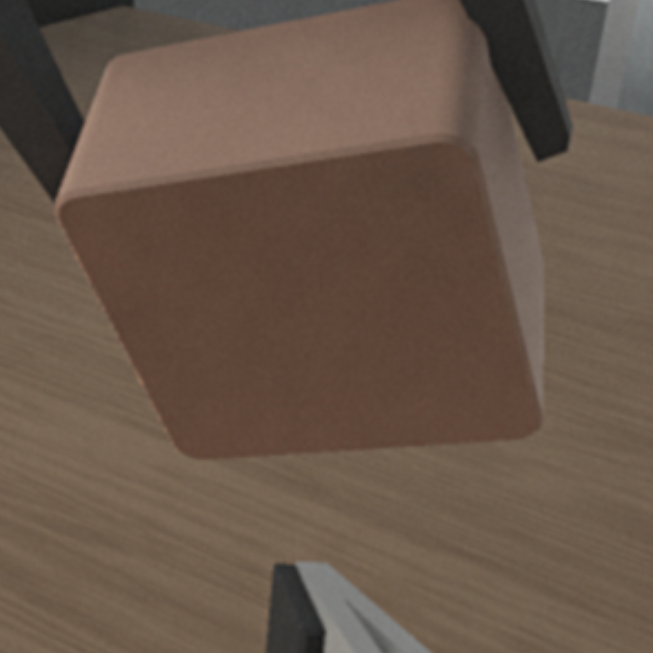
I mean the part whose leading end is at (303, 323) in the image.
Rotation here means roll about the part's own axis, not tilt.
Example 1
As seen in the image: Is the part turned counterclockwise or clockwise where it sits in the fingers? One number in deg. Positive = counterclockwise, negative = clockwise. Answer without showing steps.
-14.5

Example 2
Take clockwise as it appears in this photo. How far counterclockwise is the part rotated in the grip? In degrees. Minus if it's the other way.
-14.5
